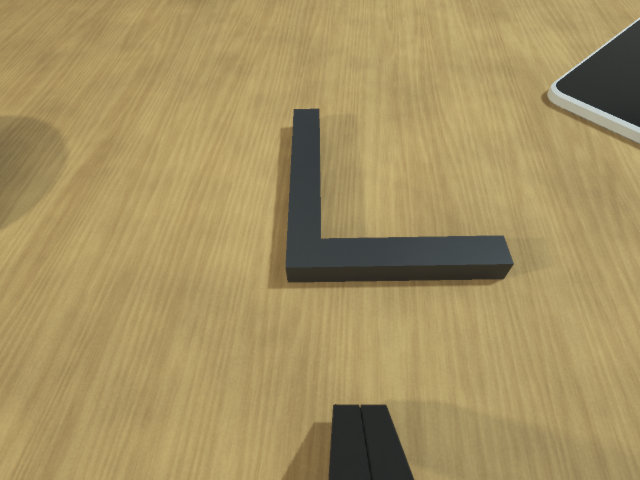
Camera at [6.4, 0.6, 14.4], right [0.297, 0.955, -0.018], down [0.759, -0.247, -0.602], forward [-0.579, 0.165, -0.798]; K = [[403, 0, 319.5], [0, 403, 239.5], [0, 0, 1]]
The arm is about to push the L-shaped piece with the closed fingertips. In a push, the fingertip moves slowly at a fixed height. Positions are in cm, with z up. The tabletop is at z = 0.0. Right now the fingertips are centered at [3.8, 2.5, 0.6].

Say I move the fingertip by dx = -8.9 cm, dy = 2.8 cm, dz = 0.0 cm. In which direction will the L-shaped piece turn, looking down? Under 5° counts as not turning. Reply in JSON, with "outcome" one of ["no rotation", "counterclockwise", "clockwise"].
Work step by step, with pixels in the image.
The push goes from [359, 422] to [348, 206].
In the image, it goes mostly up.
The center of mass is at [346, 212].
The push's line passes through the center of mass.
Pushing up, through the center of mass, slides it with almost no turn.
Answer: {"outcome": "no rotation"}
